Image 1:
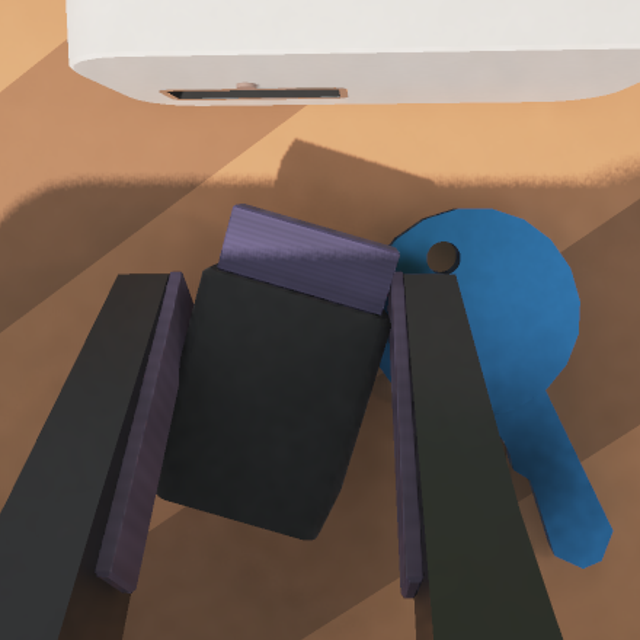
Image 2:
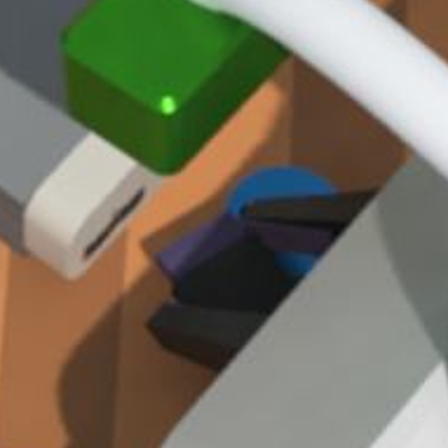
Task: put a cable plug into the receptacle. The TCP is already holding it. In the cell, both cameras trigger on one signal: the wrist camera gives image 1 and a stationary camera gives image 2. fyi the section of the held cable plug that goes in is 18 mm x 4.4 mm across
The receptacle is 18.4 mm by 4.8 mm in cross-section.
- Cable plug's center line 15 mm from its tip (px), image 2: (235,292)
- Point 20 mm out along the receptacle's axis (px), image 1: (258,275)
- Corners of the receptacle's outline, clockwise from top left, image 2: (142,187), (142,197), (85,260), (85,250)
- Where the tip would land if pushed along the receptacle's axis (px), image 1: (317,88)
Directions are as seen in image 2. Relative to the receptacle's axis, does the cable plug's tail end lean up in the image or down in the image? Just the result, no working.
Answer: Down
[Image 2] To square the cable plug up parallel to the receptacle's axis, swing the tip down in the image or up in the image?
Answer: Down
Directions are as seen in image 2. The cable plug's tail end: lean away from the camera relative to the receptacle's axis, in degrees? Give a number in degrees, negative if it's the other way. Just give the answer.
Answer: -5
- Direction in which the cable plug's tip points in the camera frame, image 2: [-0.56, -0.74, 0.37]
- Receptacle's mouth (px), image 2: (113,223)
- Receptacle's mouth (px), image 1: (255,93)
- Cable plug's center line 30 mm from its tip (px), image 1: (246,479)
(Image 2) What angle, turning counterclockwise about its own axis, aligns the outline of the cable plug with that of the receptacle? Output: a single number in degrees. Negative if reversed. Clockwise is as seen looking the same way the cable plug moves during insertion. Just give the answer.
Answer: 1
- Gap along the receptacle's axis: 14 mm
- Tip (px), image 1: (318,226)
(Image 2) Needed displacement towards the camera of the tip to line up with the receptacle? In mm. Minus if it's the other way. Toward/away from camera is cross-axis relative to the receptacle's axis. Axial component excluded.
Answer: 0
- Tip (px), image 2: (191,234)
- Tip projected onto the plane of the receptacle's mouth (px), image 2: (135,194)
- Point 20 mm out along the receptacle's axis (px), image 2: (191,281)
